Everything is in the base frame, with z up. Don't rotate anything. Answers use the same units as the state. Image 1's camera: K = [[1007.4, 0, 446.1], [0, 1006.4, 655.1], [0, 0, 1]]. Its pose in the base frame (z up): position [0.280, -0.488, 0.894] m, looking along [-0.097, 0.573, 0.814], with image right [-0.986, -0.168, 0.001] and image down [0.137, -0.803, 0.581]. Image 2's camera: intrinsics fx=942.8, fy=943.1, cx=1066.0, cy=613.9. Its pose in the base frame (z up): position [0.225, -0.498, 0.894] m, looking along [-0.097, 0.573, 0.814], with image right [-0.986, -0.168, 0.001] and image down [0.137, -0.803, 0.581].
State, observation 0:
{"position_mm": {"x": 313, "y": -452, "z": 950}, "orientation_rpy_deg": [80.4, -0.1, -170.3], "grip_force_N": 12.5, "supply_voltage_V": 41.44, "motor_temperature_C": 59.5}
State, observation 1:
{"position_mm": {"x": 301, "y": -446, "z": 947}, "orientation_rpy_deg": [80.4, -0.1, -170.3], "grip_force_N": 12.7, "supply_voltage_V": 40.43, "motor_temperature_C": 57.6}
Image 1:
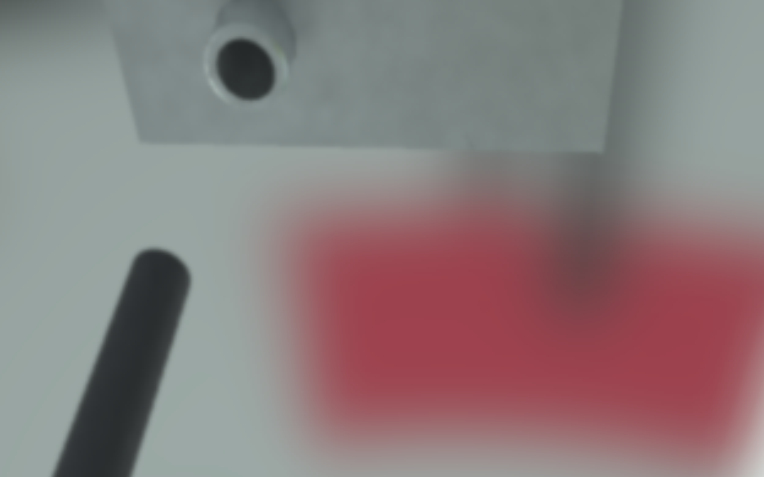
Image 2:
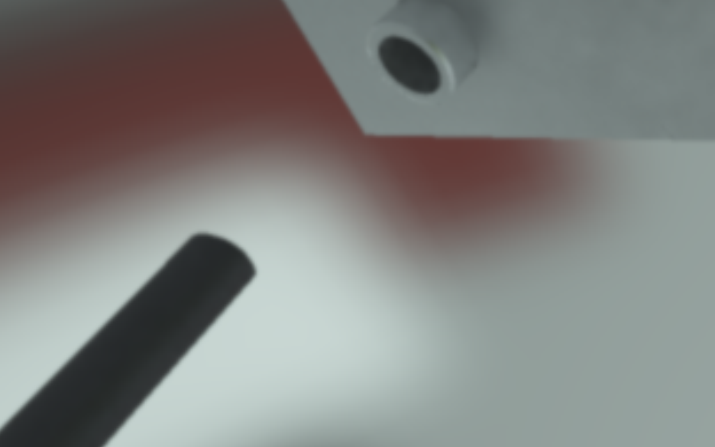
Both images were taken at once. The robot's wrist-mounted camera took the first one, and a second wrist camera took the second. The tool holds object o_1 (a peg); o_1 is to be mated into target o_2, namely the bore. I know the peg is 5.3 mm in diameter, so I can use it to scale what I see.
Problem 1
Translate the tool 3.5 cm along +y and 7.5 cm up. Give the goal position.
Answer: {"x": 301, "y": -411, "z": 1022}

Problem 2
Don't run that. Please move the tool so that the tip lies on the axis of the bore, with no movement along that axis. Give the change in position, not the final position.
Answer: {"x": -2, "y": 0, "z": -1}
